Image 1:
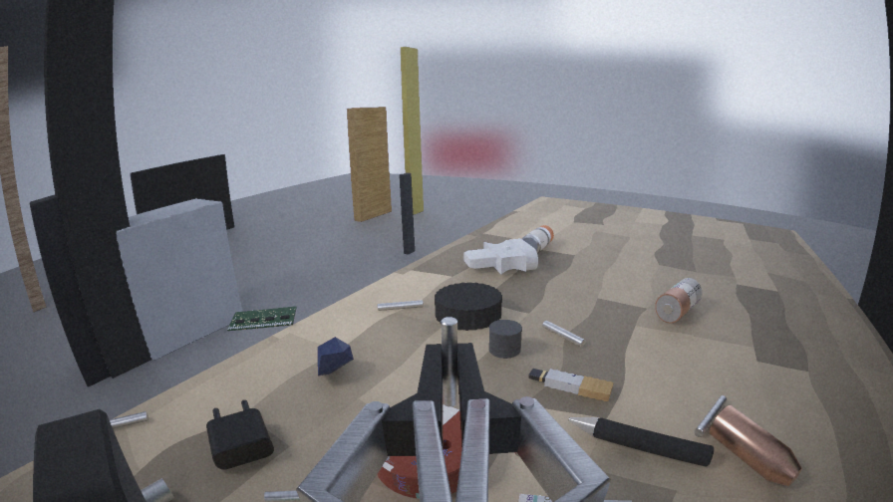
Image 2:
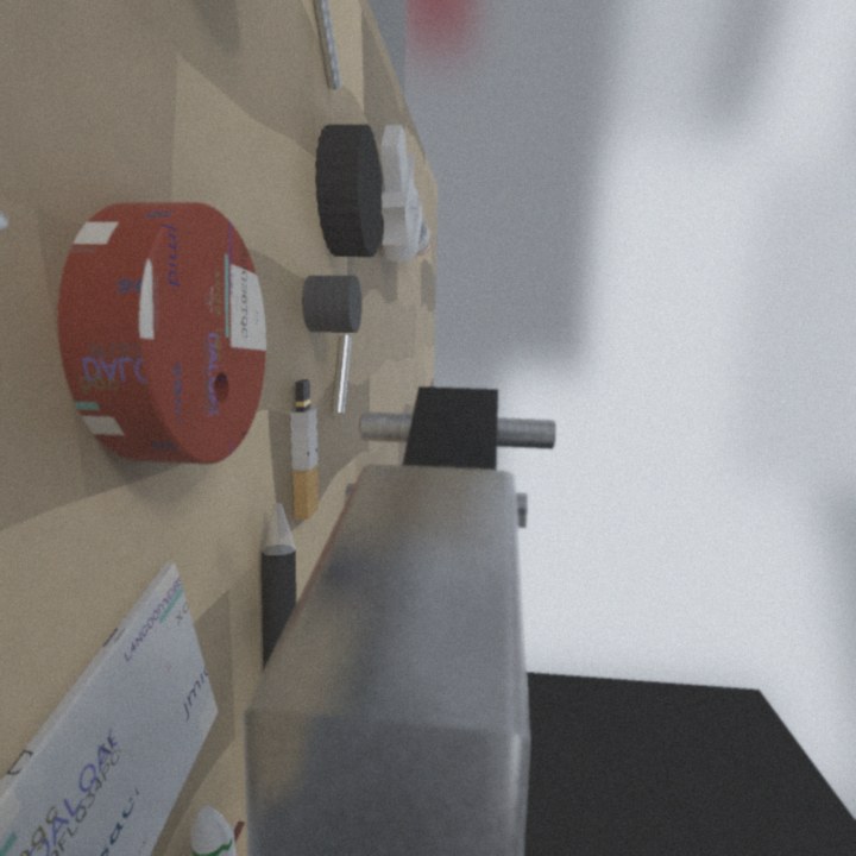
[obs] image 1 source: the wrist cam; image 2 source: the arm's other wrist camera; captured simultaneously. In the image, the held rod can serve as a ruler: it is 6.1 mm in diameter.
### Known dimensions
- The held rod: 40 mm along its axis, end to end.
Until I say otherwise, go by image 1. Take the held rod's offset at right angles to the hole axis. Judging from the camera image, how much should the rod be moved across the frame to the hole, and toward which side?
3.4 mm toward the left
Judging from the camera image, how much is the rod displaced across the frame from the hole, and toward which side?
3.4 mm toward the right
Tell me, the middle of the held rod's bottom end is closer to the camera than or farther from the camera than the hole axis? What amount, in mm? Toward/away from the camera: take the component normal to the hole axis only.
6.9 mm closer
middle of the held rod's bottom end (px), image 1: (450, 403)
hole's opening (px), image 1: (444, 444)
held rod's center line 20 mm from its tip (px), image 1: (449, 364)
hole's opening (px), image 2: (221, 388)
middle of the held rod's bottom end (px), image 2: (361, 426)
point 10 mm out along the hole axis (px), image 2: (265, 389)
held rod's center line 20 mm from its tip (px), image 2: (457, 430)
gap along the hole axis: 32.0 mm
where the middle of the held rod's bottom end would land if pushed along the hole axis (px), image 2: (214, 420)
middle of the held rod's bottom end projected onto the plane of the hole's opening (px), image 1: (452, 454)
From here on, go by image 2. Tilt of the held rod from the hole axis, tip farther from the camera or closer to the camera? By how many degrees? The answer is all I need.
0°
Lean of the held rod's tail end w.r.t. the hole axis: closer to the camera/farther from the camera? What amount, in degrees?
0°
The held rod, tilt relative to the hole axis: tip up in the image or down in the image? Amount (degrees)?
1° up
